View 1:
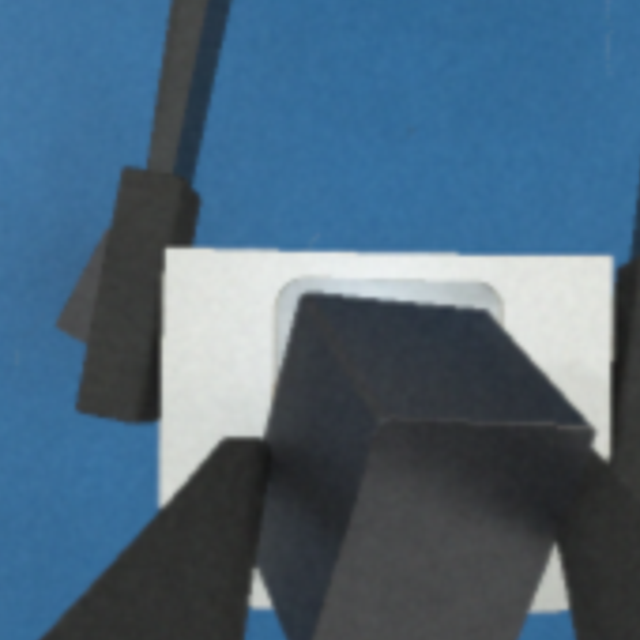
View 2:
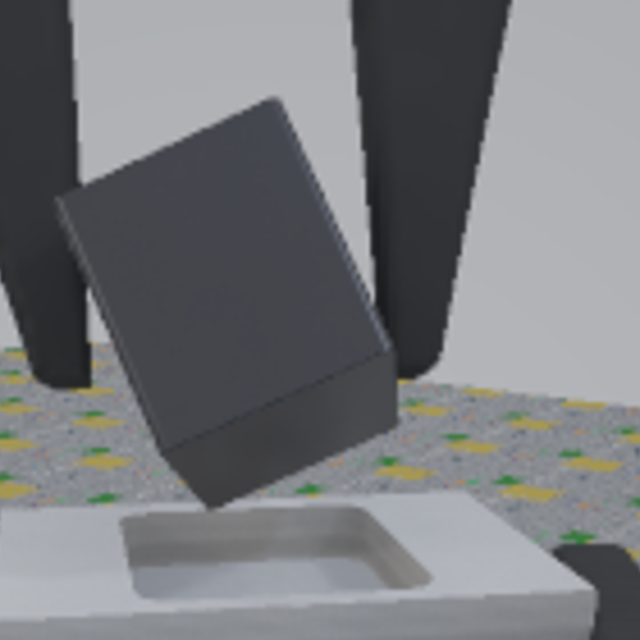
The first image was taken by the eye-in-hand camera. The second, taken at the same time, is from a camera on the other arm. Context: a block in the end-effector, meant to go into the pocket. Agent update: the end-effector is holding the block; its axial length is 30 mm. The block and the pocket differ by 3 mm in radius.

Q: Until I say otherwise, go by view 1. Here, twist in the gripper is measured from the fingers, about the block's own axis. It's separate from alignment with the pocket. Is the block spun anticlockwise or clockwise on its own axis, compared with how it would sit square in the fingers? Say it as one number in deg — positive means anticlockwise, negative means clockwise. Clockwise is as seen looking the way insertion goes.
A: -14
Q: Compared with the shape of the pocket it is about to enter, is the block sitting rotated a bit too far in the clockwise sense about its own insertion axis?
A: Yes
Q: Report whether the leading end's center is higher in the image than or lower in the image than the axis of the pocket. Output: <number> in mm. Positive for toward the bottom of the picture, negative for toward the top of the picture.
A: -2
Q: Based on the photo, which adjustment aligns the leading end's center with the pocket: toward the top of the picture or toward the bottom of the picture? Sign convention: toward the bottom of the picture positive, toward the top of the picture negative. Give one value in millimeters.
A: 2
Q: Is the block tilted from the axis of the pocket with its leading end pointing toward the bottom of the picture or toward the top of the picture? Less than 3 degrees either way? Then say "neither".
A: Up
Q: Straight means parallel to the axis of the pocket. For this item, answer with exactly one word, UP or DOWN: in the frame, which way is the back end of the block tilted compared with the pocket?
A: DOWN
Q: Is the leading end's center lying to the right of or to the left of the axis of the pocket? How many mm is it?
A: 3 mm left
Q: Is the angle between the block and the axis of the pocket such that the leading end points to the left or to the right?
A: Left
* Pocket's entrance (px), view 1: (387,428)
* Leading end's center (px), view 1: (363,424)
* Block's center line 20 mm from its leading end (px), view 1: (416,510)
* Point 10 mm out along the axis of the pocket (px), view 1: (387,435)
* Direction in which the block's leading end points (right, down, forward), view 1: [-0.32, -0.30, 0.90]
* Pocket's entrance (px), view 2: (263,547)
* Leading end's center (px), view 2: (291,439)
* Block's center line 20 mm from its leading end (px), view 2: (224,286)
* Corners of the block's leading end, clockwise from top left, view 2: (158,455), (395,347), (399,427), (209,512)
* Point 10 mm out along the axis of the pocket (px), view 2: (262,464)
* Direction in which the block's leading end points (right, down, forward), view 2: [0.40, 0.91, -0.11]
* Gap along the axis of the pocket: 13 mm
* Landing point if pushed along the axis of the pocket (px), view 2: (292,549)
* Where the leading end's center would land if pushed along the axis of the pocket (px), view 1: (364,415)
